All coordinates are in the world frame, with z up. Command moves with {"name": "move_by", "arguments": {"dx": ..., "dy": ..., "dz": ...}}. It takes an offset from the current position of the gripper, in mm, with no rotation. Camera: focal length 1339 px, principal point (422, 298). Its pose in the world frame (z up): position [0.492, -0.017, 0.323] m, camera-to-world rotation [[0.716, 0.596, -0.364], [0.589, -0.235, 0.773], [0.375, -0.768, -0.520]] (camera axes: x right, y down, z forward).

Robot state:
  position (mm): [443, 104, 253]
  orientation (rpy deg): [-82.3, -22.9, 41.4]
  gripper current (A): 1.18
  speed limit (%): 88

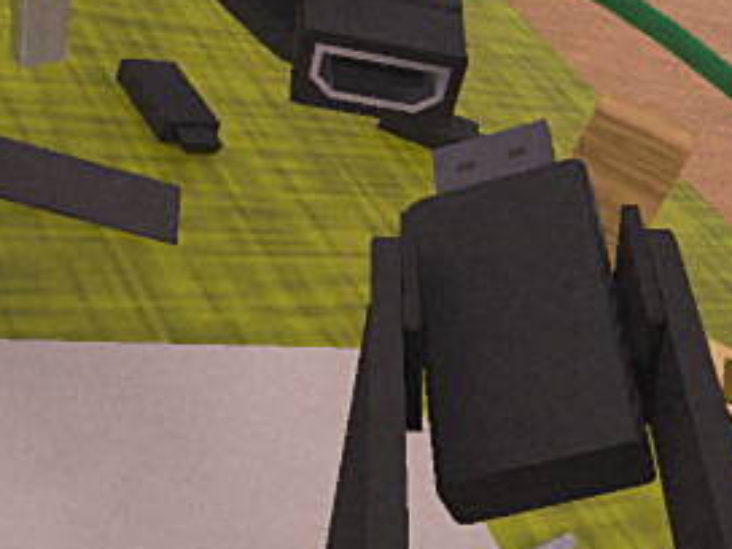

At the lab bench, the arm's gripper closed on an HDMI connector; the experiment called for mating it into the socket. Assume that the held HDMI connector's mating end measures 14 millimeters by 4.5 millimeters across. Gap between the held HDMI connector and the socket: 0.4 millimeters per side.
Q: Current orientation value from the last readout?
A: [-82.3, -22.9, 41.4]
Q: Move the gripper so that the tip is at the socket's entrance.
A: {"name": "move_by", "arguments": {"dx": -17, "dy": -2, "dz": -1}}
